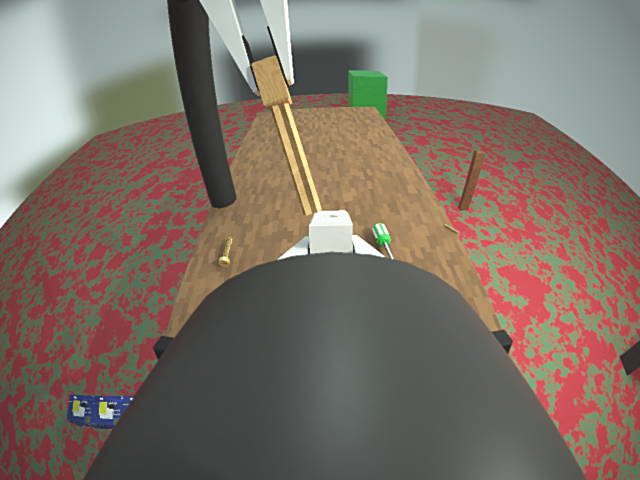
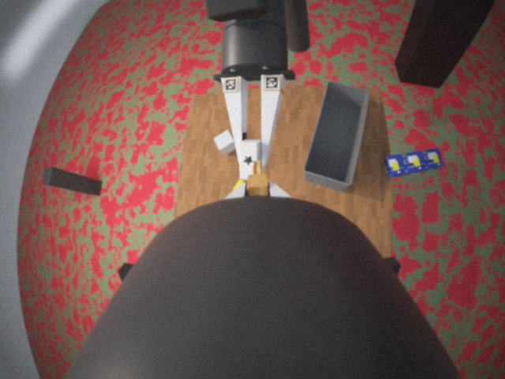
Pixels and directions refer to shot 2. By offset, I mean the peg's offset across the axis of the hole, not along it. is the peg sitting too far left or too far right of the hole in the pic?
too far right
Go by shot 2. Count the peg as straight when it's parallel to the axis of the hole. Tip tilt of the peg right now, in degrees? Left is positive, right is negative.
+15.1°
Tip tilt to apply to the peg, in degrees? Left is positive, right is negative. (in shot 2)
-15.1°
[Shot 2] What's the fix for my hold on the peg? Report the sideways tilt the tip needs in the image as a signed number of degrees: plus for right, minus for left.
15.1°
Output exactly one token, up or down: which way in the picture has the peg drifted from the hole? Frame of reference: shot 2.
down
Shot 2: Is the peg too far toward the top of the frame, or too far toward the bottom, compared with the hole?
Too far toward the bottom
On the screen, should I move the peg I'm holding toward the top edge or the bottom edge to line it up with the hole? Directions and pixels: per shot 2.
top
